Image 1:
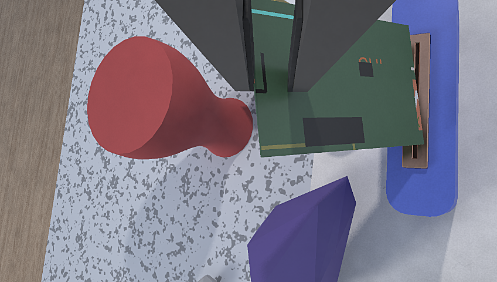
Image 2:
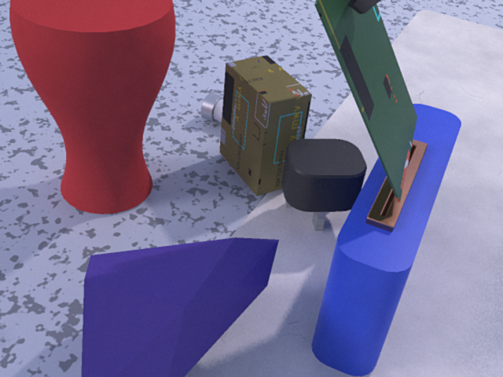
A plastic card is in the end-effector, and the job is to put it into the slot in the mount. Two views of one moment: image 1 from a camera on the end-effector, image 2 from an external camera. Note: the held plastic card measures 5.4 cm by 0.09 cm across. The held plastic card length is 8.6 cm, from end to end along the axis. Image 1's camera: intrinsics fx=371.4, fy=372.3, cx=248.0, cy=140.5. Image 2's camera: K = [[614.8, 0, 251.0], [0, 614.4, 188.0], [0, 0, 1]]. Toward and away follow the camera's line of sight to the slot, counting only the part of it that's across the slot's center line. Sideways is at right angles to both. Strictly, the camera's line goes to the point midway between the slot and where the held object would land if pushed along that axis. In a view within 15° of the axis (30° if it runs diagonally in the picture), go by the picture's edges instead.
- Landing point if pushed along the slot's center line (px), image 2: (404, 171)
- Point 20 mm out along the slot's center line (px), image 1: (410, 87)
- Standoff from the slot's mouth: 7.5 mm

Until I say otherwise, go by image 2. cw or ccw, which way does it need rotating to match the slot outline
cw

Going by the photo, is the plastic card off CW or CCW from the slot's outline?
It's off 5° CCW.
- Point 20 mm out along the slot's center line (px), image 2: (412, 137)

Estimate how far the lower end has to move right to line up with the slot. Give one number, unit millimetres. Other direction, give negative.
-0.8

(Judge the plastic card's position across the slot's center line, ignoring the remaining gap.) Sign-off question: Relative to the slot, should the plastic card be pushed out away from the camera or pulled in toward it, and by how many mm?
In toward the camera, 4.8 mm
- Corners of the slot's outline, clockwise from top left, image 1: (415, 44), (419, 44), (416, 156), (412, 156)
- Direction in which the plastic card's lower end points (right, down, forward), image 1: [0.85, -0.04, 0.52]
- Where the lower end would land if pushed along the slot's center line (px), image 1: (417, 88)
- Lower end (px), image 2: (408, 157)
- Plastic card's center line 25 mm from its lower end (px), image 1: (378, 82)
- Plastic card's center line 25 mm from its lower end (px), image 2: (389, 108)

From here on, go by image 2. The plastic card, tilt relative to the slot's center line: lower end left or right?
Right

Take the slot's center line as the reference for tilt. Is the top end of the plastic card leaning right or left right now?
Left
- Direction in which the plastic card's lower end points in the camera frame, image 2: [0.43, 0.72, 0.54]
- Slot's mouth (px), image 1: (416, 99)
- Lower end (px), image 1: (415, 84)
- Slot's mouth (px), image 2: (400, 177)
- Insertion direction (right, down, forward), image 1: [0.50, 0.15, 0.85]
